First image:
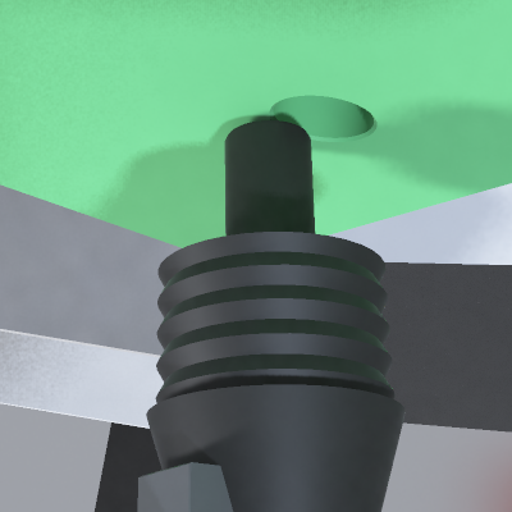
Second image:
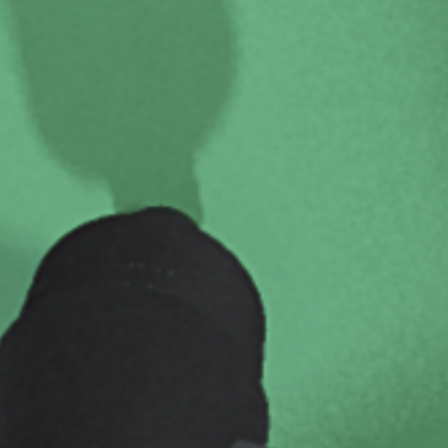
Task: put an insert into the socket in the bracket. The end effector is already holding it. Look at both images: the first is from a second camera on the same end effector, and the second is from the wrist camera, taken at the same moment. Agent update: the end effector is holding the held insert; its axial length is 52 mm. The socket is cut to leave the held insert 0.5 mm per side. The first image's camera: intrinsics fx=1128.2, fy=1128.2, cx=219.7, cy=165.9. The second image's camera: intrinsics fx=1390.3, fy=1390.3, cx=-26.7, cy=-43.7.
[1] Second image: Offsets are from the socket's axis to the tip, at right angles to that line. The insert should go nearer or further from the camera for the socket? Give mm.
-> Further, 4.5 mm.
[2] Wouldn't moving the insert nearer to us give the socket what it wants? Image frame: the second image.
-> No
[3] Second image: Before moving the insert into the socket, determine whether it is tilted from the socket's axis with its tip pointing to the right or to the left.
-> right
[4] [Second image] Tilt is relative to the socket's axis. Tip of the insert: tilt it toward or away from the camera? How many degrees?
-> Away, 7°
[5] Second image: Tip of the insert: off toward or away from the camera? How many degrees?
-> Toward, 7°
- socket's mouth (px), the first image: [322, 119]
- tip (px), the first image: [267, 138]
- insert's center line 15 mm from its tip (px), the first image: [272, 320]
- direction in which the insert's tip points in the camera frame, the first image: [-0.01, -0.91, 0.42]
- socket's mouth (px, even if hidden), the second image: [133, 290]
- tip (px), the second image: [162, 242]
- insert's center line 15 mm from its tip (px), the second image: [138, 348]
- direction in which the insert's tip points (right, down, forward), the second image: [0.24, -0.30, 0.92]
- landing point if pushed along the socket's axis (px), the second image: [162, 238]
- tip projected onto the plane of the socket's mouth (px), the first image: [269, 128]
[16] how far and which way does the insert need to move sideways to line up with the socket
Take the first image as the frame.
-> 4.1 mm right
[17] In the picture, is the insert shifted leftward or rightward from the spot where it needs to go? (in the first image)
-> It's shifted leftward.
